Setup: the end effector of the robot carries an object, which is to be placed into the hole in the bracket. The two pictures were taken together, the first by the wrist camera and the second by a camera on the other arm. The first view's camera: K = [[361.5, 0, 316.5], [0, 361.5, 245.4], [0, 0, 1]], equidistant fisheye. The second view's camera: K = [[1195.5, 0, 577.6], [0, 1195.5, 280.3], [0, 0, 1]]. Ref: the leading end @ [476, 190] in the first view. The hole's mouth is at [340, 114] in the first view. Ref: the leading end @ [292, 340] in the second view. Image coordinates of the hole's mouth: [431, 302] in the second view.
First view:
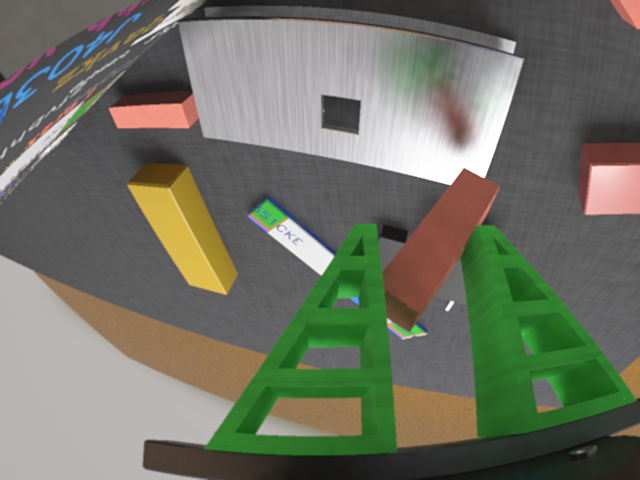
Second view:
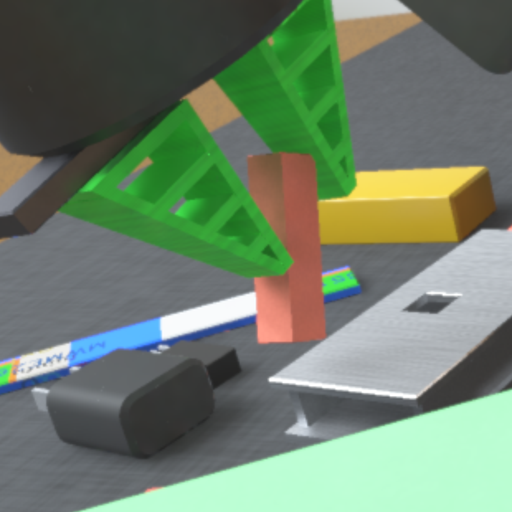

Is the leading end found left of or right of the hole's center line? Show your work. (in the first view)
Leading end at [476, 190], hole at [340, 114]
Gap along the axis ≈ 9.5 mm
Pushed straight in, it lands at [476, 170]
Its miss has a component of 147.4 px right
Scale that way ≈ 3.36 px/mm
Offset = 147.4 / 3.36 = 43.9 mm
So: Right
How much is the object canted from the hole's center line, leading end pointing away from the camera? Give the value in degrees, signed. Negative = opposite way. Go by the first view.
-6
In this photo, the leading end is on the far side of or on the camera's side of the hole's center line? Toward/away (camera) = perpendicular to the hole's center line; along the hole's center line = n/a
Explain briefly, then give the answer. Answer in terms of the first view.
The first view: leading end at [476, 190], hole at [340, 114]
The second view: leading end at [292, 340], hole at [431, 302]
Let g be the gap along the axis, d the offset away from the first view's camera, and s the offset to the right in the first view
s ≈ 43.8 mm
In the first view it looks -2.4 mm out along the axis: 0.55 g + 0.78 d - 0.3 s = -2.4
In the second view it looks -1.4 mm out along the axis: 0.93 g + 0.25 d - 0.27 s = -1.4
Solving: g = 9.3 mm, d = 7.2 mm
So: Far side
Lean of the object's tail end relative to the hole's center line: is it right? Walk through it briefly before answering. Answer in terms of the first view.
Leading end at [476, 190]
30 mm back along its center line: [427, 261]
If it were straight, that would be at [473, 273]
The difference has a component of 44.8 px left
At about 4.13 px/mm, that's 44.8 / 4.13 = 10.8 mm
Its tail end leans asin(10.8 / 30) = 21° that way, so its leading end points right
So: No
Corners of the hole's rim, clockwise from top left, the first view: [320, 94], [360, 100], [358, 134], [321, 128]
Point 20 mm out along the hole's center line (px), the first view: [319, 151]
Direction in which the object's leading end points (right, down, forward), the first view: [0.64, -0.65, 0.41]
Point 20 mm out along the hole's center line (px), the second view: [415, 234]
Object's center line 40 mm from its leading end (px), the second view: [282, 177]
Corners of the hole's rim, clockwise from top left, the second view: [401, 310], [426, 292], [461, 295], [436, 313]
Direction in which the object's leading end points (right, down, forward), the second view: [0.06, 1.00, 0.02]
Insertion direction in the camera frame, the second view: [0.16, 0.91, 0.38]
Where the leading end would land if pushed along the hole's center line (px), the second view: [302, 375]
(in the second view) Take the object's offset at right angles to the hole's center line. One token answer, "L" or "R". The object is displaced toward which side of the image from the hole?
L
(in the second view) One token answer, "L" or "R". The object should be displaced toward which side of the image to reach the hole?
R
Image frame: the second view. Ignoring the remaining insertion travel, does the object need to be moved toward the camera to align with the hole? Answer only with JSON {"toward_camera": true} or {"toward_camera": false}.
{"toward_camera": false}
